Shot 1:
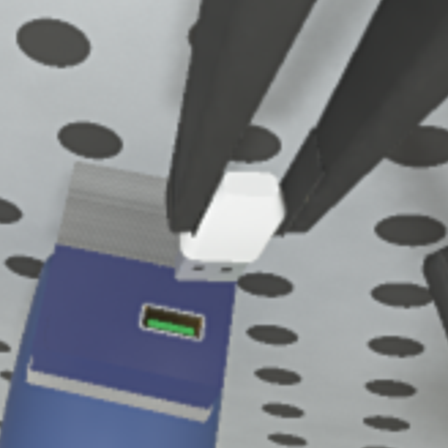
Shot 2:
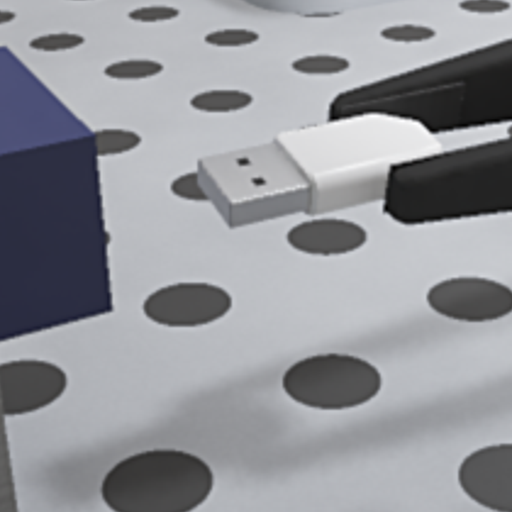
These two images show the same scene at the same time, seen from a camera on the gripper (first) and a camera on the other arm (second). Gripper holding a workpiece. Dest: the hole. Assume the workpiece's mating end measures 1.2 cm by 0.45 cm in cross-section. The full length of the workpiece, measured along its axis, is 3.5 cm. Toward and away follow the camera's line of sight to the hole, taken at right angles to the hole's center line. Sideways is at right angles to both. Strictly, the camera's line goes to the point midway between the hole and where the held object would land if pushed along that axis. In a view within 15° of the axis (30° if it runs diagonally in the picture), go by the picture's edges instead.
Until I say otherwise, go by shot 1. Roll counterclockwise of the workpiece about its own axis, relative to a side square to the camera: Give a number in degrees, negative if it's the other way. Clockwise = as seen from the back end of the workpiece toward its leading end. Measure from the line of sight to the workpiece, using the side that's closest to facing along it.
28
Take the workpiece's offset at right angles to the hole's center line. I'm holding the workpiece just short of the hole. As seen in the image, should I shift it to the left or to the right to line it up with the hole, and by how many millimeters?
To the left, 2 mm
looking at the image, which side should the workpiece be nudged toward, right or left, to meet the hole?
left
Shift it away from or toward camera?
Toward
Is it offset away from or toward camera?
Away
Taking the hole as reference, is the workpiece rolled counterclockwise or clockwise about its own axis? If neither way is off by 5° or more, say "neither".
Counterclockwise
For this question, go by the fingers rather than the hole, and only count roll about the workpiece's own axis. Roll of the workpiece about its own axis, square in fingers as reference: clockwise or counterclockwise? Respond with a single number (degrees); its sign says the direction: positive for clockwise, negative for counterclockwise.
3
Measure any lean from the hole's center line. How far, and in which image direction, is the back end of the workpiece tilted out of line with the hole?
2° to the right
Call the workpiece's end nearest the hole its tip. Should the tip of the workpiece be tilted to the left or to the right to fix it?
The tip should be tilted to the right.
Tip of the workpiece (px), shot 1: [205, 270]
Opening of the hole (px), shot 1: [172, 322]
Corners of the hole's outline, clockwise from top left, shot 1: [144, 305], [203, 317], [200, 338], [141, 326]
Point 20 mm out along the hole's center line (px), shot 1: [188, 284]
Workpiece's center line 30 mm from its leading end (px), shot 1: [243, 197]
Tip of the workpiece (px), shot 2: [213, 193]
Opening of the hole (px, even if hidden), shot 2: [73, 188]
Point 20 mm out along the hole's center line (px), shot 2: [210, 157]
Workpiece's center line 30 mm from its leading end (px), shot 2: [400, 151]
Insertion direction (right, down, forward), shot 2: [-0.89, 0.21, -0.41]
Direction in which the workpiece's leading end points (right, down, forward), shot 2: [-0.90, 0.20, -0.38]
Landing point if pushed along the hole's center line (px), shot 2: [83, 224]
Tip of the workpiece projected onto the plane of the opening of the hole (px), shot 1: [188, 307]
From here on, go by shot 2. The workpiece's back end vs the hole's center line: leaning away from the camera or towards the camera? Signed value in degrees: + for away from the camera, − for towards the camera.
-1
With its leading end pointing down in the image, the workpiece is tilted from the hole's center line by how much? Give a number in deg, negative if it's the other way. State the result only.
-1
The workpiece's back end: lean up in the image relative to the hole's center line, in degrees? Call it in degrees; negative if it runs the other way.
-1
